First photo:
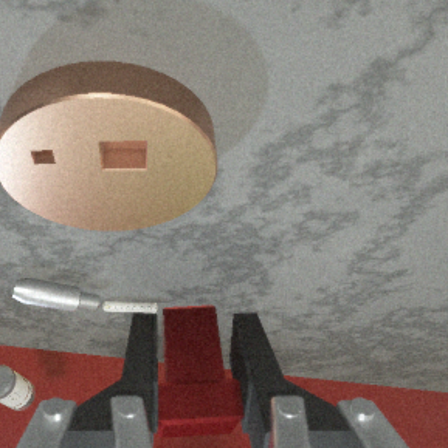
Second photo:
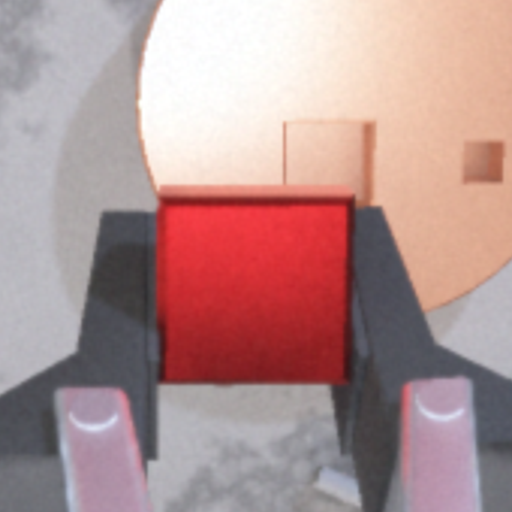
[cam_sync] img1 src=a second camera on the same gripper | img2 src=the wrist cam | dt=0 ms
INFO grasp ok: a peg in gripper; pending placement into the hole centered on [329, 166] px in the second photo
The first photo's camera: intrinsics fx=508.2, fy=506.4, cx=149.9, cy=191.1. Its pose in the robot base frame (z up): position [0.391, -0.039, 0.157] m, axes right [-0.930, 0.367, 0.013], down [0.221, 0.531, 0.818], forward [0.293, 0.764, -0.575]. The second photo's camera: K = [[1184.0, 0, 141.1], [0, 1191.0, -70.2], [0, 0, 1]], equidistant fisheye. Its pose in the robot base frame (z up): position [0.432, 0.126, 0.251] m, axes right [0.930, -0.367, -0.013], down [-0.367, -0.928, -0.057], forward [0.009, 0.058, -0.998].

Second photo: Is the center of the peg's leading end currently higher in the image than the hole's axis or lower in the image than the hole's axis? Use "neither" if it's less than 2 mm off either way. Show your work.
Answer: Leading end at (246, 239), hole at (329, 166)
Gap along the axis ≈ 58.6 mm
Pushed straight in, it lands at (221, 172)
Its miss has a component of 4.6 px down in the image
Scale that way ≈ 5.63 px/mm
Offset = 4.6 / 5.63 = 0.8 mm
Final answer: neither

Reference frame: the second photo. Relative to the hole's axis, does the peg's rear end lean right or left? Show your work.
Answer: Leading end at (246, 239)
30 mm back along its center line: (255, 294)
If it were straight, that would be at (268, 298)
The difference has a component of 12.9 px left
At about 9.81 px/mm, that's 12.9 / 9.81 = 1.3 mm
Its rear end leans asin(1.3 / 30) = 2° that way, so its leading end points right
Final answer: left

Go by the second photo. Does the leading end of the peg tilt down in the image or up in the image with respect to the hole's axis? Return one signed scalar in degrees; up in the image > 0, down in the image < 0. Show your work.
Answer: Leading end at (246, 239)
30 mm back along its center line: (255, 294)
If it were straight, that would be at (268, 298)
The difference has a component of 4.3 px up in the image
At about 9.46 px/mm, that's 4.3 / 9.46 = 0.5 mm
Its rear end leans asin(0.5 / 30) = 1° that way, so its leading end points down in the image
Final answer: -1
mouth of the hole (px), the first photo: (123, 156)
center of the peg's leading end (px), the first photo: (187, 314)
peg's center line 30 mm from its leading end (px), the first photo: (199, 429)
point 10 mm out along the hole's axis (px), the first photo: (123, 179)
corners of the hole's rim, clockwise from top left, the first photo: (99, 142), (145, 141), (145, 169), (103, 170)
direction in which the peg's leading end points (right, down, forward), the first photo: [-0.06, -0.83, 0.56]
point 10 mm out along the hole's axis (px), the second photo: (338, 174)
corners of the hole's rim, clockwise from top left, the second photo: (286, 123), (372, 122), (371, 208), (285, 210)
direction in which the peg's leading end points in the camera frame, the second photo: [0.06, 0.07, 1.00]
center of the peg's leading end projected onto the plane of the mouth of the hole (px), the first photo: (178, 154)

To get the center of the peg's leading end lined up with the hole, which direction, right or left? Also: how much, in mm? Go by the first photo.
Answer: left, 19.1 mm

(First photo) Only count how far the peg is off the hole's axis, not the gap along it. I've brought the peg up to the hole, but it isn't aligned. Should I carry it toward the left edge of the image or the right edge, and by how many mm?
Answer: The left edge, 19.1 mm
